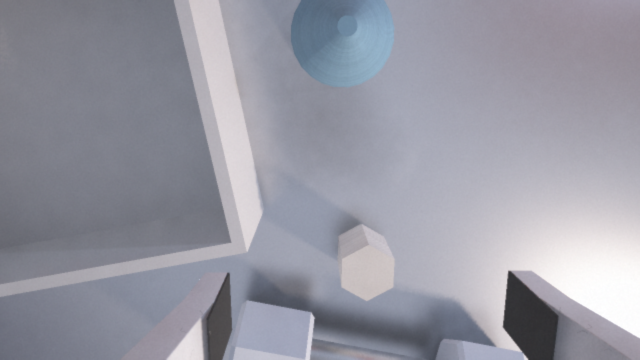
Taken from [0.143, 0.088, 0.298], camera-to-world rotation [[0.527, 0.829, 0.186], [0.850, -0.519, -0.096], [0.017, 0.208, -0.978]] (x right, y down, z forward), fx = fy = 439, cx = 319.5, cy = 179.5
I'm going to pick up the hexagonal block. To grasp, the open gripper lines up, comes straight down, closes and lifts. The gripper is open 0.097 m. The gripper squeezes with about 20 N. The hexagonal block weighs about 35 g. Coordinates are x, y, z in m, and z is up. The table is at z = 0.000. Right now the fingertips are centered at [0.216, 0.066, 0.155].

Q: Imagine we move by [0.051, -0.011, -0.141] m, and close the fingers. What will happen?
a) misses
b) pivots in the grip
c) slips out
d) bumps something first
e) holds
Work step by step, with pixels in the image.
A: Open fingertips: [296, 268] and [436, 267]
Their height above the table: 0.014 m
Way in: clear.
The fingers overlap it by 0.028 m from their tips.
Width at the pads: 0.031 m
Once gripped, the pads press on it head-on.
Weight: about 35 g
Center of mass: [363, 260], 0.009 m horizontally from the middle of where it's gripped
The pads can hold that.
Answer: e
